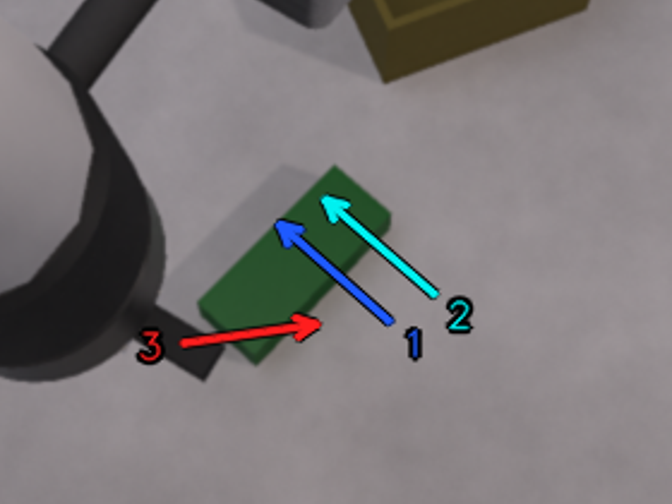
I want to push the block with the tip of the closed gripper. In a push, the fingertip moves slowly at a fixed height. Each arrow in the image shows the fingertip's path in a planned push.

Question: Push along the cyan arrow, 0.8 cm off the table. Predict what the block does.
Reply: It slides, and turns counterclockwise by about 35° (seen from above).
